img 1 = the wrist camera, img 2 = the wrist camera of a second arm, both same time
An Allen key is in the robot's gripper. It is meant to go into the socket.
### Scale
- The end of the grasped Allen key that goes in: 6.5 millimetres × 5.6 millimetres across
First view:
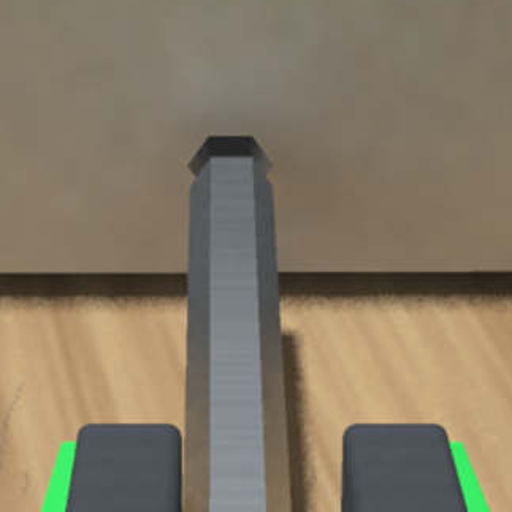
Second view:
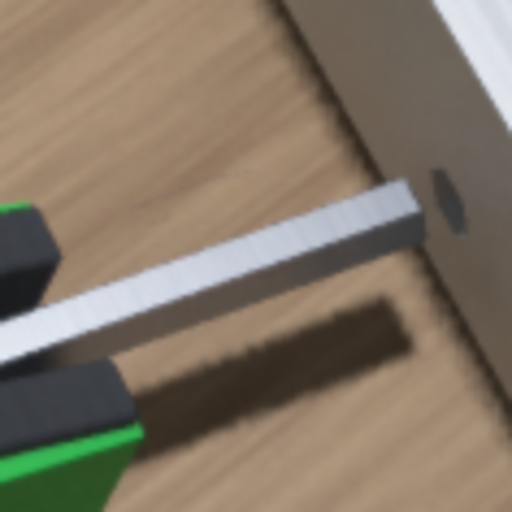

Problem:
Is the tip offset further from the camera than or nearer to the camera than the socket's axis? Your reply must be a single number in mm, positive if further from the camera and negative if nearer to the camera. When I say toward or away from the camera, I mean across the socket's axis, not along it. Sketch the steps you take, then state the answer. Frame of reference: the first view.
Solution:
The first view: tip at [231, 183], socket at [230, 165]
The second view: tip at [411, 209], socket at [449, 202]
Let g be the gap along the axis, d the offset away from the first view's camera, and s the offset to the right in the first view
s ≈ 0.1 mm
In the first view it looks 1.4 mm out along the axis: 0.63 g + 0.78 d = 1.4
In the second view it looks 3.2 mm out along the axis: 0.95 g + 0.28 d - 0.14 s = 3.2
Solving: g = 3.7 mm, d = -1.2 mm
Answer: -1.2

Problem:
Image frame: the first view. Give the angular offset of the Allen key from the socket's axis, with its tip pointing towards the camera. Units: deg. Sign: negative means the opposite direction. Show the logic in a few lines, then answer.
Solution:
Tip at [231, 183]
30 mm back along its center line: [236, 486]
If it were straight, that would be at [237, 500]
The difference has a component of 13.4 px nearer to the camera
At about 10.97 px/mm, that's 13.4 / 10.97 = 1.2 mm
Its rear end leans asin(1.2 / 30) = 2° that way, so its tip points further from the camera
Answer: -2
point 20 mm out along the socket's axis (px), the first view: [233, 348]
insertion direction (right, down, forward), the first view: [0.00, -0.51, 0.86]
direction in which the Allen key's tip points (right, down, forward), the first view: [0.00, -0.47, 0.88]
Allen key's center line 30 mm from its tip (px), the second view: [89, 326]
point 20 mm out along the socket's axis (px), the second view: [237, 283]
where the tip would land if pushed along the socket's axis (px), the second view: [450, 194]
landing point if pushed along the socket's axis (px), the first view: [230, 153]

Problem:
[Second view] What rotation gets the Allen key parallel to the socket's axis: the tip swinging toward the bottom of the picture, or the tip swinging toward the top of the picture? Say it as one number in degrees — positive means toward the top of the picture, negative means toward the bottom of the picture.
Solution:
+1

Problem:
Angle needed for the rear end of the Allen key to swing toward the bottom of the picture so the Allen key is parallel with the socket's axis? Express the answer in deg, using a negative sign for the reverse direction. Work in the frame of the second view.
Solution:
+1
